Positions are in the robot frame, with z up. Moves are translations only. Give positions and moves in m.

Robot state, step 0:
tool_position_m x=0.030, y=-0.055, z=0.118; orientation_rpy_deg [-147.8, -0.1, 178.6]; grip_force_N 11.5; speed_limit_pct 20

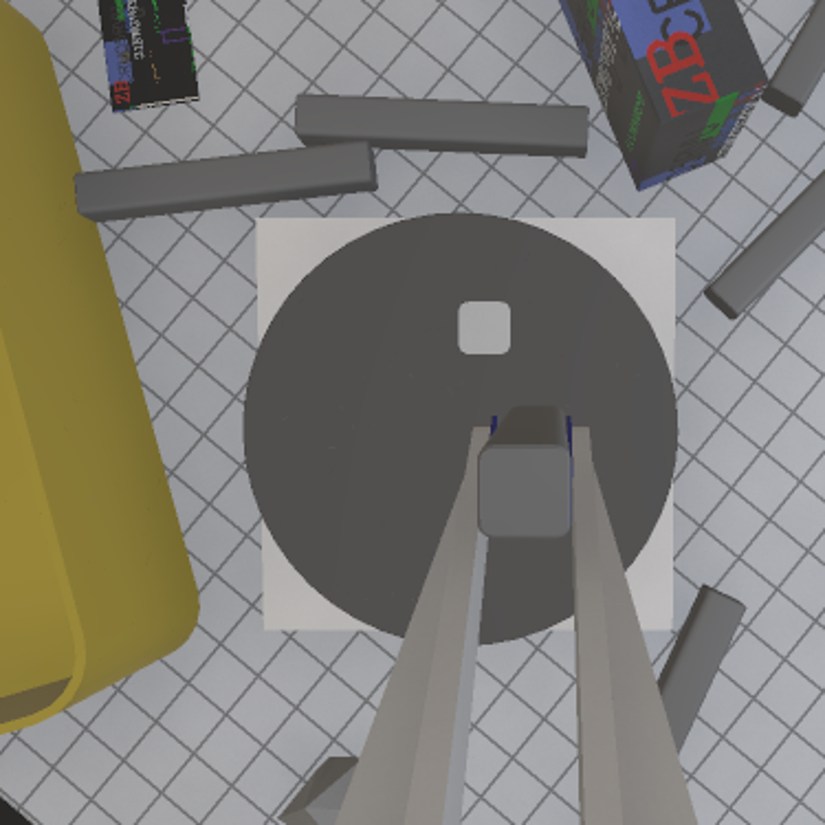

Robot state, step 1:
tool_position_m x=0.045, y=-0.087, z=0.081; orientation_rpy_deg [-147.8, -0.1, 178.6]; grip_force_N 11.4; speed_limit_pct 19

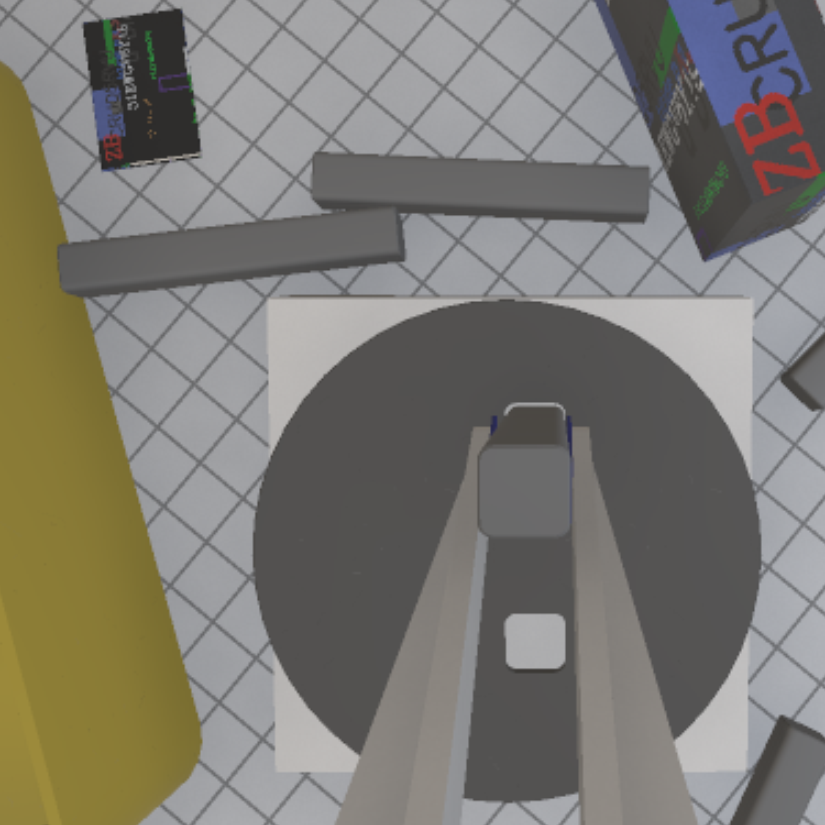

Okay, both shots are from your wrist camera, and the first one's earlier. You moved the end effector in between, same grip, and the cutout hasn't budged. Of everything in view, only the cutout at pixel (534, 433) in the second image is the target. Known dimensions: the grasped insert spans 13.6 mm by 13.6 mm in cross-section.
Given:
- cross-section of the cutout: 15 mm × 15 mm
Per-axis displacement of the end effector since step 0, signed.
x=0.015, y=-0.032, z=-0.037
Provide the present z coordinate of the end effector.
0.081 m
